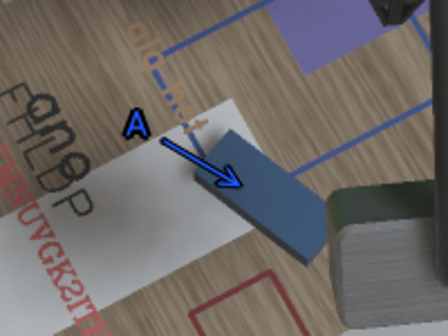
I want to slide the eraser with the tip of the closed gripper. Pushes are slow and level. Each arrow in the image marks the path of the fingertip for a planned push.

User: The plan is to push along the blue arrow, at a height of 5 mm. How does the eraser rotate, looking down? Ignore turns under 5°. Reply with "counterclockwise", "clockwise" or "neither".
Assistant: neither
